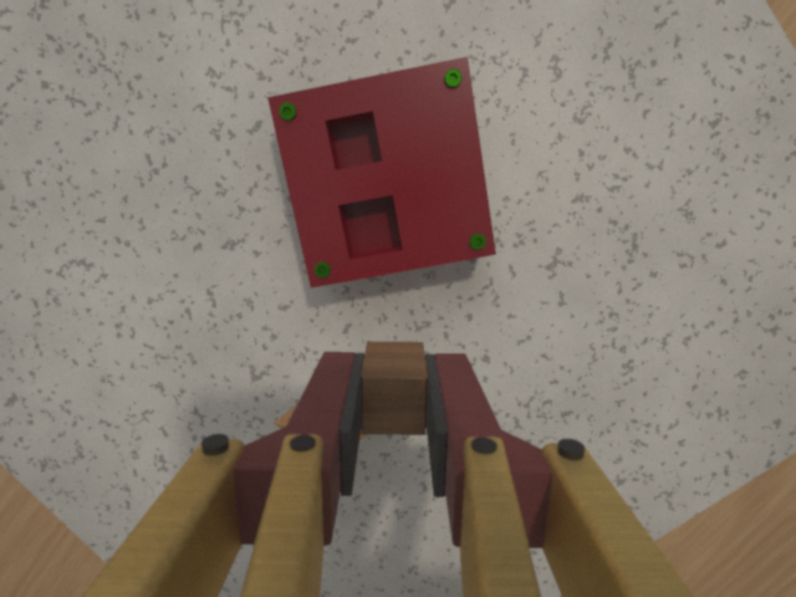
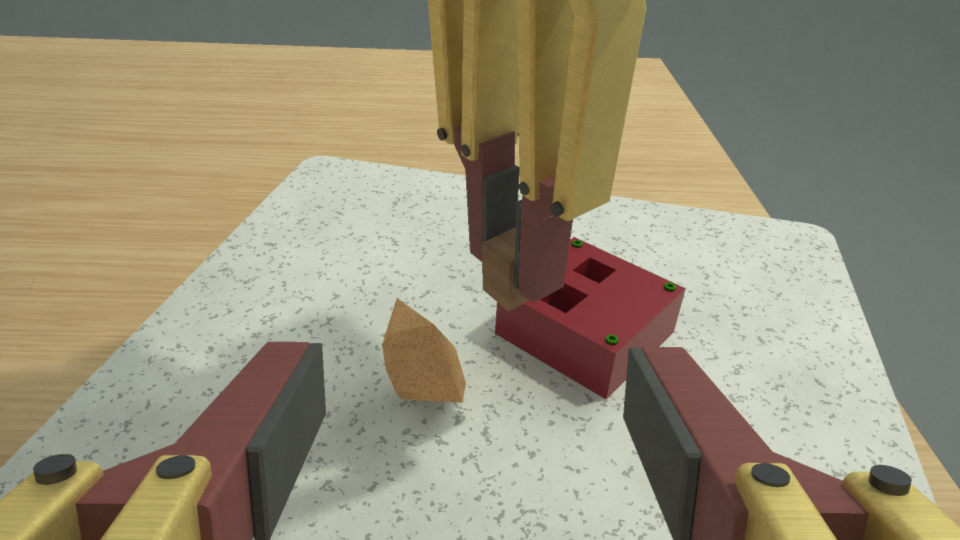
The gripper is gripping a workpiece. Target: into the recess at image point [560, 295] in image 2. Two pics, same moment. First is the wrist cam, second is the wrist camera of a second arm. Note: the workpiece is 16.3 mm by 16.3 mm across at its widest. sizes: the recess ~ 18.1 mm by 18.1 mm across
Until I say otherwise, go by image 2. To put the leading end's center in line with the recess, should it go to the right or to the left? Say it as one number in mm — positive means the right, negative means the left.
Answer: 21
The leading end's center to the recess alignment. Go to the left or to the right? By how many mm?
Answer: right, 21 mm
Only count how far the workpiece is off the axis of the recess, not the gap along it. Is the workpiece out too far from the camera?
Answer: No
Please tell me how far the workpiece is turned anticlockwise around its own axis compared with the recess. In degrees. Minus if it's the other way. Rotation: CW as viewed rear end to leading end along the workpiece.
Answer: -11
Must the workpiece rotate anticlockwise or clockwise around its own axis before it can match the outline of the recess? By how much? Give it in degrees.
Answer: anticlockwise, 11°
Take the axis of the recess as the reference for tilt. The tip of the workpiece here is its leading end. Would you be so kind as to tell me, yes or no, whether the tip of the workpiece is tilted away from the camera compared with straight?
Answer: Yes
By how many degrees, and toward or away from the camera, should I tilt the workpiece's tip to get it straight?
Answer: 4 degrees, toward the camera.
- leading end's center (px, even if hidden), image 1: (394, 366)
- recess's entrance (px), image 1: (370, 227)
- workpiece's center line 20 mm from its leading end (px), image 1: (394, 399)
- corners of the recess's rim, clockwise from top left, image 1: (337, 205), (392, 194), (403, 250), (349, 259)
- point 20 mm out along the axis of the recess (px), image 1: (365, 232)
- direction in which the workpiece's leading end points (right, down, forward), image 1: [0.00, -0.28, 0.96]
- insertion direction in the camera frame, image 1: [0.02, -0.21, 0.98]
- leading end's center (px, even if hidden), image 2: (511, 292)
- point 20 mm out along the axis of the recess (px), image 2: (565, 259)
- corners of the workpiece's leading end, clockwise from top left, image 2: (484, 290), (513, 275), (538, 295), (508, 311)
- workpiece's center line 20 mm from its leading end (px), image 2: (512, 252)
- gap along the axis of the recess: 24 mm
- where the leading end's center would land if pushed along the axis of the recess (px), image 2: (507, 339)
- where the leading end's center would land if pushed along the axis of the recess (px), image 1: (396, 341)
